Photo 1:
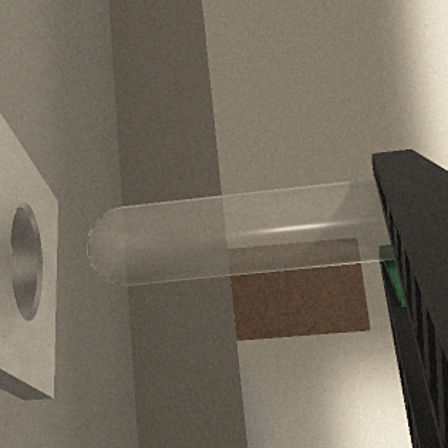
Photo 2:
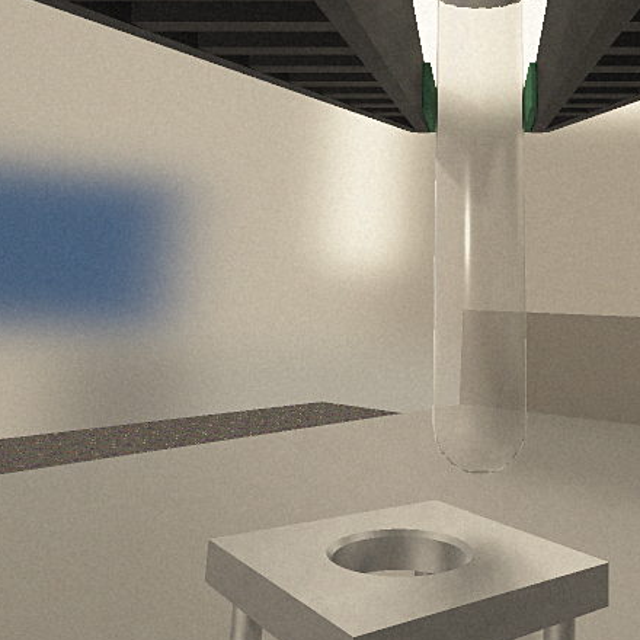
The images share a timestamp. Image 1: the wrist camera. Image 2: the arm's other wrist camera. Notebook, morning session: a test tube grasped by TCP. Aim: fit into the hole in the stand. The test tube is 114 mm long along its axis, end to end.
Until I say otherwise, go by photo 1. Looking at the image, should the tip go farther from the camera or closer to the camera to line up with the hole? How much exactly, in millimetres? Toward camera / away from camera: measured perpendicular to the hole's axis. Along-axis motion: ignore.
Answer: 27 mm closer

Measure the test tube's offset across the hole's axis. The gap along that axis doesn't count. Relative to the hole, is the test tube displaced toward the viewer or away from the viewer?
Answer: Away from the viewer

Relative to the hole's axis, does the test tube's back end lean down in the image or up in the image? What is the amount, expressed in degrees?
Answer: 1° up

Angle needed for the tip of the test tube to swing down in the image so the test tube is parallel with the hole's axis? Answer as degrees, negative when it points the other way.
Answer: -1

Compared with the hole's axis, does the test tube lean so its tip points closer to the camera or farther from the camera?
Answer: Farther

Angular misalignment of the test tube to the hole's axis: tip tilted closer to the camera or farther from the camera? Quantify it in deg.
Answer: 2° farther

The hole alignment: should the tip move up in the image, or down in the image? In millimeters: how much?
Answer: 1 mm down

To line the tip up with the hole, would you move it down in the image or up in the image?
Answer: Down
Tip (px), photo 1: [88, 249]
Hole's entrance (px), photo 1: [27, 260]
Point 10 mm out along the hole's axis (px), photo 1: [75, 256]
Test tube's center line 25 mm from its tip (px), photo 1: [190, 238]
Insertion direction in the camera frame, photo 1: [-0.99, 0.10, 0.08]
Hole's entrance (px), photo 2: [400, 550]
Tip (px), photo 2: [479, 472]
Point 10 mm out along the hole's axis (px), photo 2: [404, 485]
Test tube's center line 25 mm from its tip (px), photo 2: [479, 342]
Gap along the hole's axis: 8 mm
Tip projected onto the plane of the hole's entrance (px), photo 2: [478, 513]
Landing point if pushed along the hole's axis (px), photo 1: [57, 252]

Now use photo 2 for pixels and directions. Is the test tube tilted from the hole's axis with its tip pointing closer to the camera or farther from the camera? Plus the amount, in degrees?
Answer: 2° farther

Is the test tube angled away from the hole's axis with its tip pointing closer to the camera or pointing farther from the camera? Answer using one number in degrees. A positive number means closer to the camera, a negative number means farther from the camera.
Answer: -2
